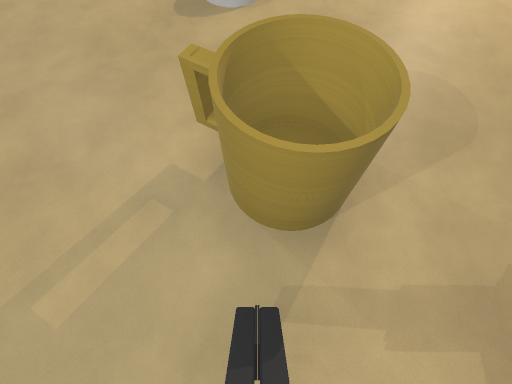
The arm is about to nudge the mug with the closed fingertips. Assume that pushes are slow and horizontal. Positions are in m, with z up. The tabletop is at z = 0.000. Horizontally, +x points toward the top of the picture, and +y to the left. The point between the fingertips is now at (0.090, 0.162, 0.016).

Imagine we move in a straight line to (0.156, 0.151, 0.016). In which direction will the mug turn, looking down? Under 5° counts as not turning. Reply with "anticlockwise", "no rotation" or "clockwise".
no rotation

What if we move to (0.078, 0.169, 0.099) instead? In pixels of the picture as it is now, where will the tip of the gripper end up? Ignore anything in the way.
(223, 372)
